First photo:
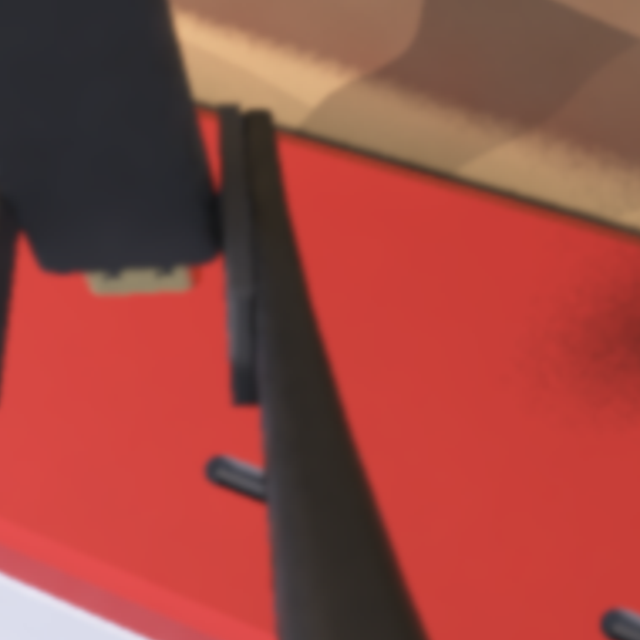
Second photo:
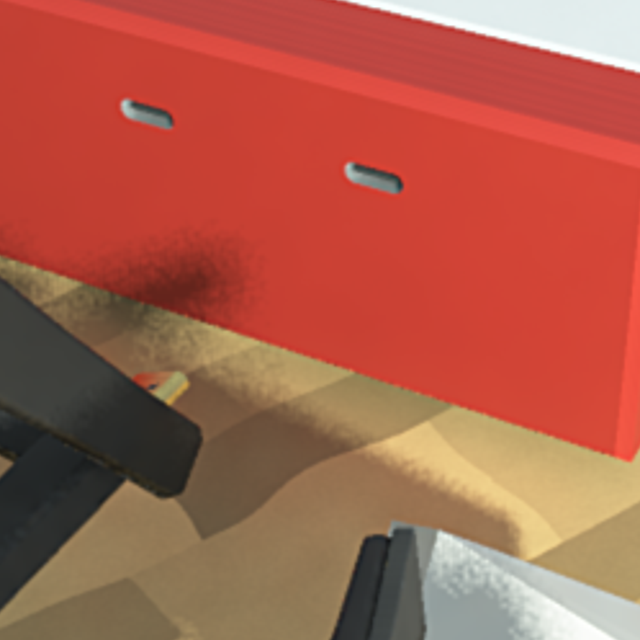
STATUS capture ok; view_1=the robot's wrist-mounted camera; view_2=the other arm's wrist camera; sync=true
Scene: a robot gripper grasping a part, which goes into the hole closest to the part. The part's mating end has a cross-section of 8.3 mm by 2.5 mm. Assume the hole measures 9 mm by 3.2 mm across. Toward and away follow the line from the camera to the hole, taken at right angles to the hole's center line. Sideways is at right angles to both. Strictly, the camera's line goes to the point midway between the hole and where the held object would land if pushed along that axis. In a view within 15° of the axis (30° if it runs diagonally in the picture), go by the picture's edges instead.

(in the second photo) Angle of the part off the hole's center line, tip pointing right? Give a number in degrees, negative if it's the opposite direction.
1
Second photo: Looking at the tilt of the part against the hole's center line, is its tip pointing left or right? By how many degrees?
right, 1°
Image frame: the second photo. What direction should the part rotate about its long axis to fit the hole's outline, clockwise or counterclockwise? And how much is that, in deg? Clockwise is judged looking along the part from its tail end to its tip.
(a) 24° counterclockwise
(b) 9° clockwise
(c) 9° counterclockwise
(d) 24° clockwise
d
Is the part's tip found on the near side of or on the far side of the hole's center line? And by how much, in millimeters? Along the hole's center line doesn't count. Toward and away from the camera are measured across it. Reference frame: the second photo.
near side, 2.6 mm
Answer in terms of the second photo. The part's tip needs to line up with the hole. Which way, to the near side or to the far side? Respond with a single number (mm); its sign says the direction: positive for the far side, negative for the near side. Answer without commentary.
2.6
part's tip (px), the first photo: [144, 278]
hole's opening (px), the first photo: [248, 481]
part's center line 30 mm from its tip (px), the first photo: [66, 62]
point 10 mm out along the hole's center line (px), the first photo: [235, 445]
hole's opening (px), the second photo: [374, 178]
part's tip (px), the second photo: [162, 380]
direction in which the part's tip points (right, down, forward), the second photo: [0.47, -0.59, 0.66]
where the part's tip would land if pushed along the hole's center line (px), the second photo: [375, 159]
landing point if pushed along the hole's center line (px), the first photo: [234, 509]
